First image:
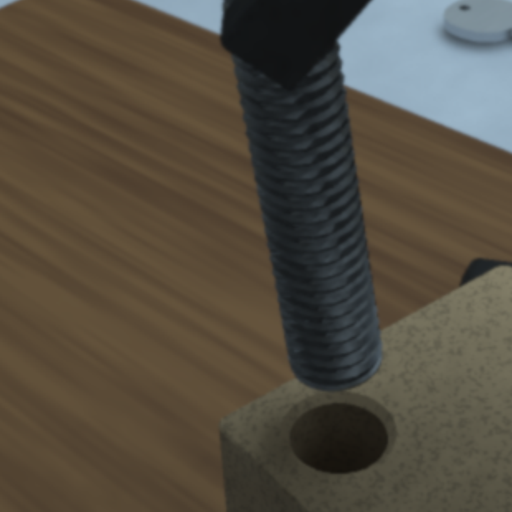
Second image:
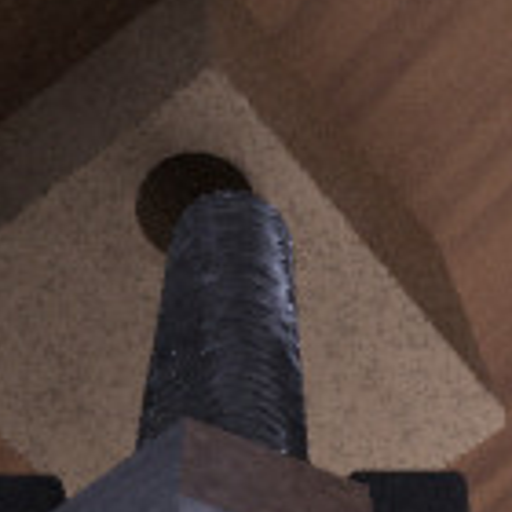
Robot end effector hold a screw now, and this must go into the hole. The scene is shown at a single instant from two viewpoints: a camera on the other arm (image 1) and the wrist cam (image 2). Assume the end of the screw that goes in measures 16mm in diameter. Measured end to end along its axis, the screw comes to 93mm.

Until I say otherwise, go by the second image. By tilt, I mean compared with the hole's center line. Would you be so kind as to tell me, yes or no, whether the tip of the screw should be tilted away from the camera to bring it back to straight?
No

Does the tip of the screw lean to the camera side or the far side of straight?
It leans to the far side, by 6°.

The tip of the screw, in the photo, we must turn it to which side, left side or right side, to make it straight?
left

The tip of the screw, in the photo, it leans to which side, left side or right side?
right

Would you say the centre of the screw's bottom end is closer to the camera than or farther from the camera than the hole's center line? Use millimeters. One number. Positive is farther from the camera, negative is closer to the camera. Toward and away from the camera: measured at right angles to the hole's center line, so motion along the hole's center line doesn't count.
0.2

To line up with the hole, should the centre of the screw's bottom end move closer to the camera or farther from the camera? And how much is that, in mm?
0.2 mm closer

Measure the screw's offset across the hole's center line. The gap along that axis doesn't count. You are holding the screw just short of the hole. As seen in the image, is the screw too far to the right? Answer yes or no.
Yes

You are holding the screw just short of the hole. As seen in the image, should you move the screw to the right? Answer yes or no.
No
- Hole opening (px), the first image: [338, 430]
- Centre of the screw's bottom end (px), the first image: [336, 360]
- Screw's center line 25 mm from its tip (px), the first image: [316, 241]
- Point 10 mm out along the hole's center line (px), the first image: [336, 384]
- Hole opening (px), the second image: [195, 211]
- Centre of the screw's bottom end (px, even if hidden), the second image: [231, 246]
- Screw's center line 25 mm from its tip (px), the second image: [228, 318]
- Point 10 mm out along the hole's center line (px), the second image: [195, 242]
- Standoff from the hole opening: 11.1 mm
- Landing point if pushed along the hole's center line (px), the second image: [229, 212]
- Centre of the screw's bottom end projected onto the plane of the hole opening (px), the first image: [338, 411]

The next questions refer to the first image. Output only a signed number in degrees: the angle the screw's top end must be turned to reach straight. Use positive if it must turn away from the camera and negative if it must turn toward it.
2
